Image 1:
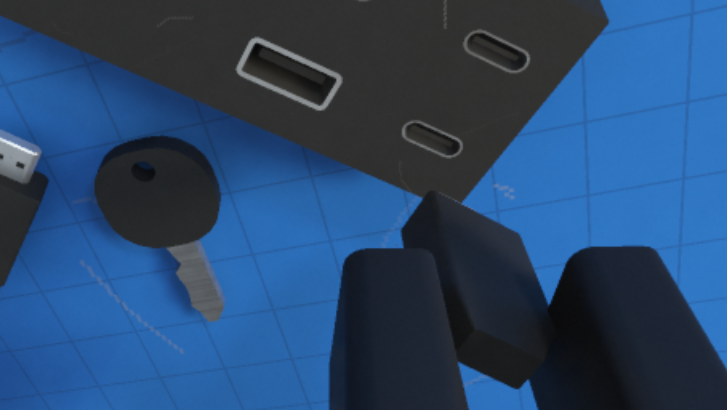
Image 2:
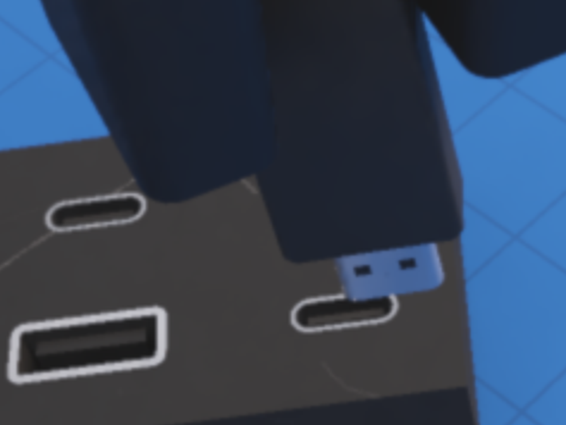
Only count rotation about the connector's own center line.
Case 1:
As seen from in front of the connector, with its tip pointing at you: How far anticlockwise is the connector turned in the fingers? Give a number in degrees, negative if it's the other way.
27
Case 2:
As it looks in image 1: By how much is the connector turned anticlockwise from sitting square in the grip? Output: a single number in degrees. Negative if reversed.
-27
